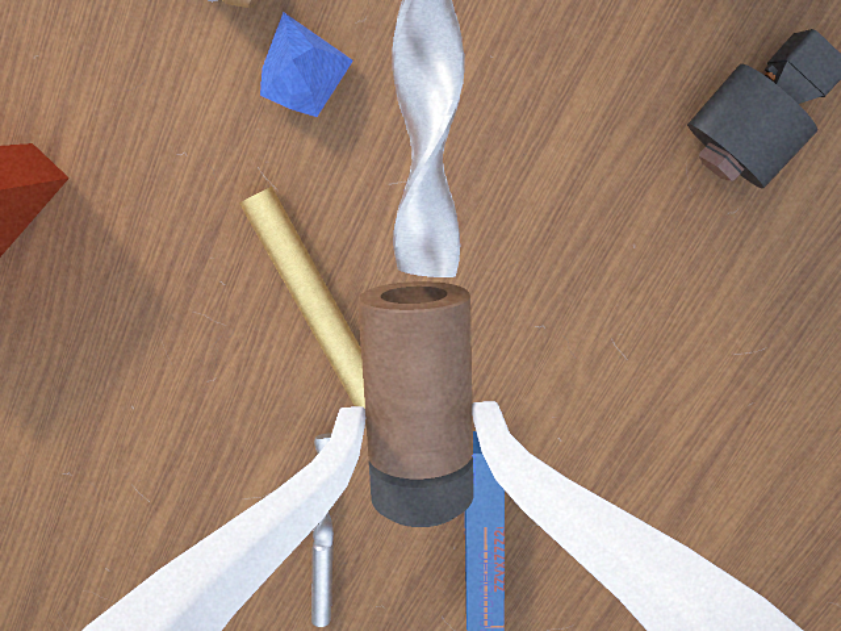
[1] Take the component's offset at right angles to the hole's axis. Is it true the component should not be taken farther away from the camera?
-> No

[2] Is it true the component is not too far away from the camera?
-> Yes

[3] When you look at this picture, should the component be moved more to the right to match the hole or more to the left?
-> left

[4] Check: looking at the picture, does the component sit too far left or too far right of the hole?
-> Too far right

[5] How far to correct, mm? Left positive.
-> 2.5 mm

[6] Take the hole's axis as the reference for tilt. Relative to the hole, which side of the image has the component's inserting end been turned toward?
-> Left
